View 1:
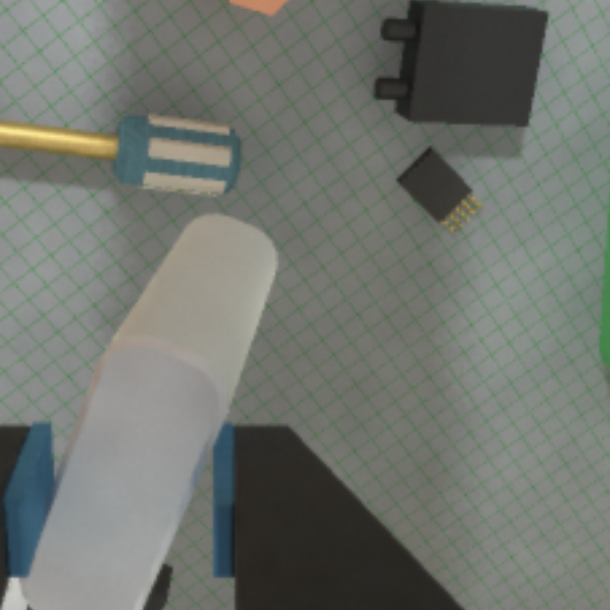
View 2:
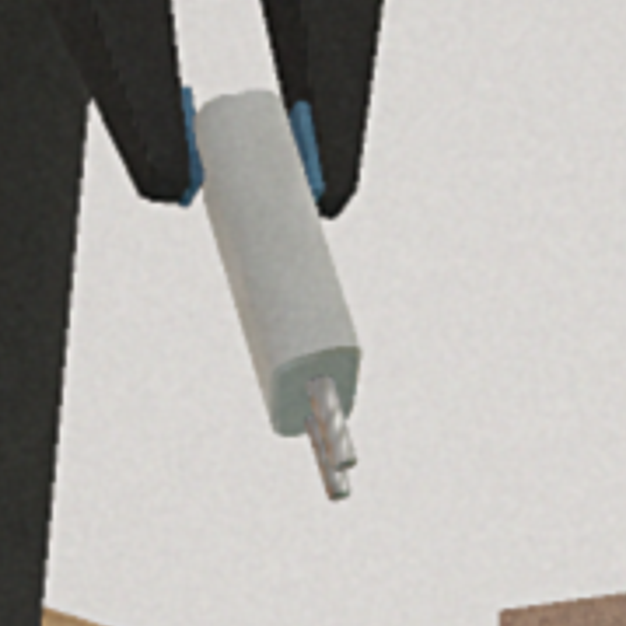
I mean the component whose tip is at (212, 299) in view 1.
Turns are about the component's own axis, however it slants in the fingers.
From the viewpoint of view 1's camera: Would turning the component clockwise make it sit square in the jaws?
No
